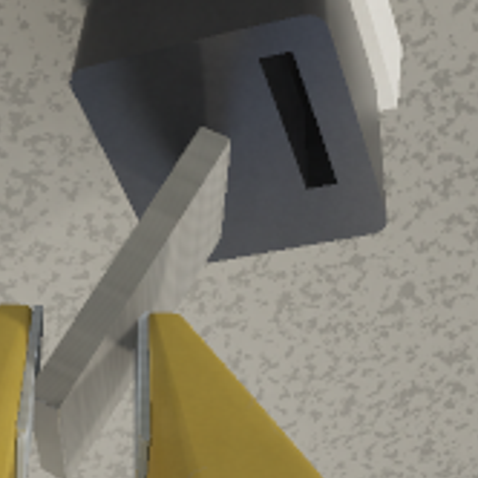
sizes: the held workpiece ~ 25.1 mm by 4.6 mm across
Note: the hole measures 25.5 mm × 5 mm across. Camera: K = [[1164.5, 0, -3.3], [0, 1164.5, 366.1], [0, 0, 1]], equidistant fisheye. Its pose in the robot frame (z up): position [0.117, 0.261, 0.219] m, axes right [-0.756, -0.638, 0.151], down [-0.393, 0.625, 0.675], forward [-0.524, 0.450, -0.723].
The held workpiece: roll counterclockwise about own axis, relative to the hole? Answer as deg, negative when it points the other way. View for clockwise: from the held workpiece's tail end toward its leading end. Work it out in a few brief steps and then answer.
Across its leading end, its midline runs from [198, 178] to [226, 190]
Matched to the hole, that would run from [199, 182] to [225, 186]
So it's rolled about 24° clockwise
Answer: -24

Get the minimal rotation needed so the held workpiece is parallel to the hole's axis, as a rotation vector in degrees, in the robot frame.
[24, -9, -1]

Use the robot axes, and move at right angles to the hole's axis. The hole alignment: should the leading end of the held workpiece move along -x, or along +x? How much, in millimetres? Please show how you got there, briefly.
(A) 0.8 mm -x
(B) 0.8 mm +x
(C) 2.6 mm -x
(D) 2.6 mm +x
Move right ≈ 12.5 mm, along [-0.65, -0.68, 0.34]
Move to the far side ≈ -7.4 mm, along [-0.75, 0.66, -0.11]
x: 12.5 × -0.65 + -7.4 × -0.75 = -2.6 mm
Answer: C

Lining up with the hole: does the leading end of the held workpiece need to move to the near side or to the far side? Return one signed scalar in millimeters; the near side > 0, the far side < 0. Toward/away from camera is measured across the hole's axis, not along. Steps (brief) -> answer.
Leading end at [212, 184], hole at [300, 123]
Gap along the axis ≈ 6.0 mm
Pushed straight in, it lands at [214, 157]
Its miss has a component of 38.2 px to the far side
Scale that way ≈ 5.19 px/mm
Offset = 38.2 / 5.19 = 7.4 mm
Answer: 7.4

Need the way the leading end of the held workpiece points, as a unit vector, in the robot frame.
[-0.26, -0.68, -0.68]

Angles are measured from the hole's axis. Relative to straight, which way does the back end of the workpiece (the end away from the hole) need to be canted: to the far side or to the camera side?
Camera side

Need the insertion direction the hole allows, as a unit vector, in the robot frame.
[-0.15, -0.33, -0.93]

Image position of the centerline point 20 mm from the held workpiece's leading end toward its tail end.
[146, 287]

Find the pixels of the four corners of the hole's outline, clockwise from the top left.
[258, 58], [292, 51], [337, 183], [306, 189]

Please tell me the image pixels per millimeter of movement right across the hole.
6.9

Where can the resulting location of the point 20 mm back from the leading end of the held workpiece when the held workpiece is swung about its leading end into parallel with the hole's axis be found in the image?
[203, 284]
